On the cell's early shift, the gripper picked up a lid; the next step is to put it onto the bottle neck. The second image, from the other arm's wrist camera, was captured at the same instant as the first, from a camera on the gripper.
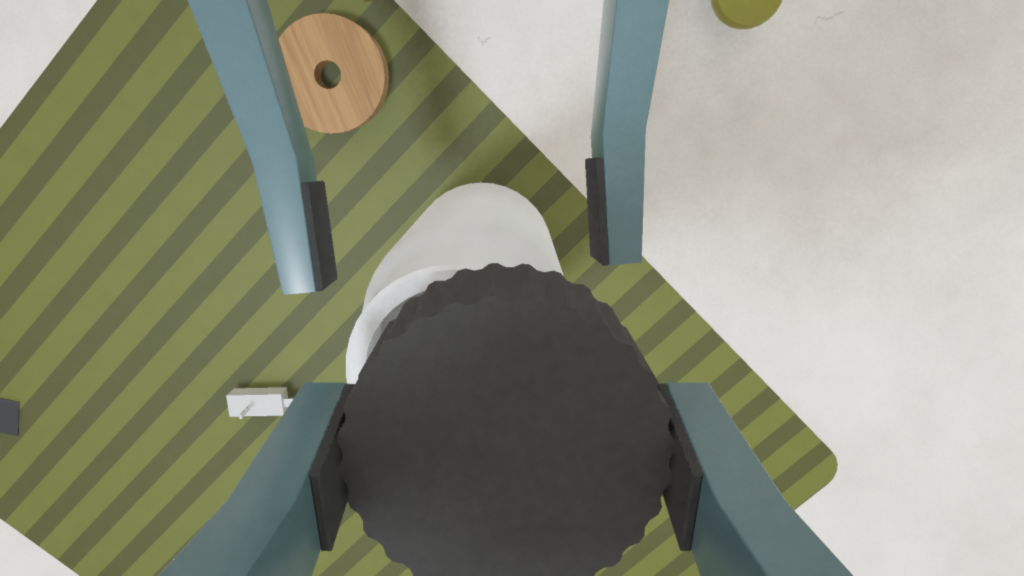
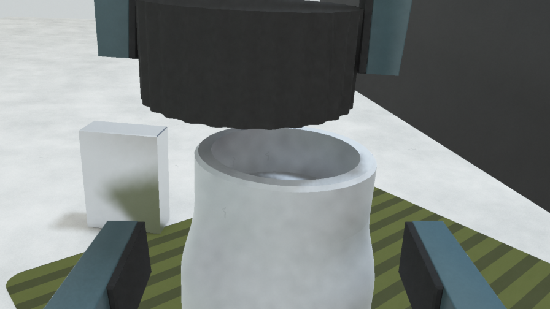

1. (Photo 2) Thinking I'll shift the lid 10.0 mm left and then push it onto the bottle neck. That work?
No. That move goes the wrong way. Shift the lid 10.0 mm right. Then guide it straight on.
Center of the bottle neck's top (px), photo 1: (457, 375)
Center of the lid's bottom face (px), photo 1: (506, 397)
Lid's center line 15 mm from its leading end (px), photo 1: (506, 436)
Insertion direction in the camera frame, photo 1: [0.01, -0.26, 0.96]
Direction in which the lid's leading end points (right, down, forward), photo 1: [0.00, -0.25, 0.97]
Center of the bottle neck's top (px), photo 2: (285, 150)
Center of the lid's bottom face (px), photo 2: (248, 97)
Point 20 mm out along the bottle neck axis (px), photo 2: (291, 72)
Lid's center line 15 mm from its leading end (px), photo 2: (250, 34)
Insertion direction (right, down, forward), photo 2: [-0.06, 0.93, 0.35]
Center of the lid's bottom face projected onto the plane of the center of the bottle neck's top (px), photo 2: (246, 148)
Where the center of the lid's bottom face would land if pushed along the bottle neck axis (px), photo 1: (506, 369)
